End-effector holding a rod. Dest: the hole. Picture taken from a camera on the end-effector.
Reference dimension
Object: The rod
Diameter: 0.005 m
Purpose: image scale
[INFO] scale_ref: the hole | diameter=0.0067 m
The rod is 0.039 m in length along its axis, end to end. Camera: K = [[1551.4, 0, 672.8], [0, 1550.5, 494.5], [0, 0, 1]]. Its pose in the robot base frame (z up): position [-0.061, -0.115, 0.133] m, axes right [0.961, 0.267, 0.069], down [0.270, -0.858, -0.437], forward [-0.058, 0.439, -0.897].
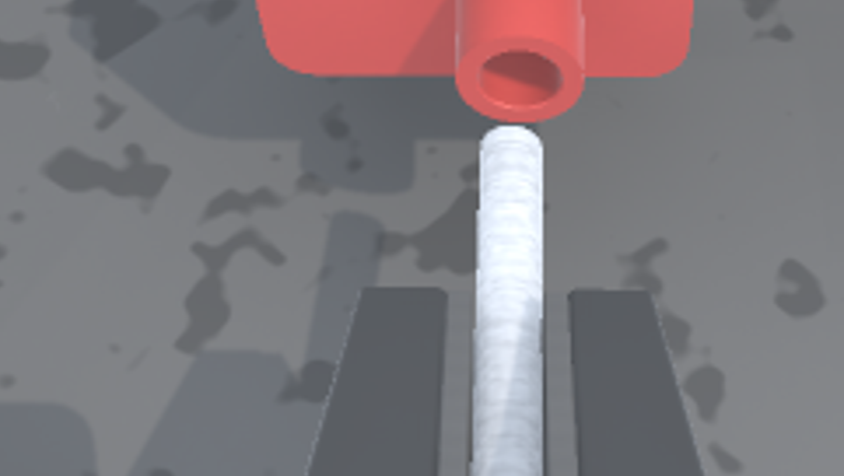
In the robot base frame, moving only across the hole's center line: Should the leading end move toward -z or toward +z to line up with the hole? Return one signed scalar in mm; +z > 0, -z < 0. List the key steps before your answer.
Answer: Move to the right ≈ 0.7 mm, along [0.95, 0.31, -0.02]
Move away from the viewer ≈ -2.3 mm, along [-0.02, -0.01, -1.00]
z: 0.7 × -0.02 + -2.3 × -1.0 = 2.3 mm
=> 2.3

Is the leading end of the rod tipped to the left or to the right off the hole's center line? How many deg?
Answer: Right, 1 degree

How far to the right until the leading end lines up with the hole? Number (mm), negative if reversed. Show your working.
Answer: Leading end at (511, 149), hole at (520, 81)
Gap along the axis ≈ 5.1 mm
Pushed straight in, it lands at (511, 99)
Its miss has a component of 8.8 px to the left
Scale that way ≈ 12.3 px/mm
Offset = 8.8 / 12.3 = 0.7 mm
=> 0.7

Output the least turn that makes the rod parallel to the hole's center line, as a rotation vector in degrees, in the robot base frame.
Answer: [9, 3, 0]

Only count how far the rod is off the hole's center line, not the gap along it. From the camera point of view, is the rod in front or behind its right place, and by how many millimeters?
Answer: Behind, 2.3 mm

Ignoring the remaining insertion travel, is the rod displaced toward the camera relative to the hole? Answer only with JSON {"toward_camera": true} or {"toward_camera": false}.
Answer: {"toward_camera": false}

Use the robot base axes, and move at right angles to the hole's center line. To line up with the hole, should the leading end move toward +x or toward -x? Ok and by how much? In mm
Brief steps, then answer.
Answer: Move to the right ≈ 0.7 mm, along [0.95, 0.31, -0.02]
Move away from the viewer ≈ -2.3 mm, along [-0.02, -0.01, -1.00]
x: 0.7 × 0.95 + -2.3 × -0.02 = 0.7 mm
=> +x, 0.7 mm

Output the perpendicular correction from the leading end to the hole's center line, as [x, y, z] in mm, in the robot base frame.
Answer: [0.7, 0.2, 2.3]

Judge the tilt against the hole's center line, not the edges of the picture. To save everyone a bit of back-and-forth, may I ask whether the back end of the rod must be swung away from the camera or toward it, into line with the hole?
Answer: Away
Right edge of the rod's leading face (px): (542, 149)
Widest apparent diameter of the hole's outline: 83 px
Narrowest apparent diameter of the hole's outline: 56 px
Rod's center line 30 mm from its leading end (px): (507, 443)
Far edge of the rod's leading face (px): (511, 171)
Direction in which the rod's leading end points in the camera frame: [-0.05, -0.81, 0.58]
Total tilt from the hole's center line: 10 degrees
